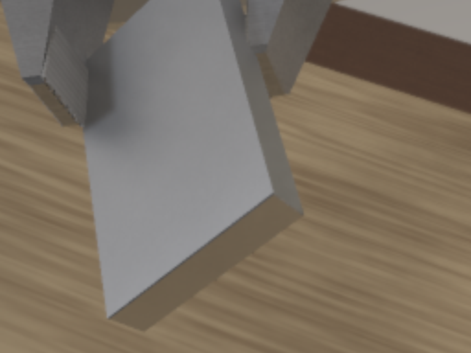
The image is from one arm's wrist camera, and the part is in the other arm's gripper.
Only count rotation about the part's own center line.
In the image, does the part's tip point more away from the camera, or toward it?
toward
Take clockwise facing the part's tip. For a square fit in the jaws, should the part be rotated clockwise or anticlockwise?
clockwise
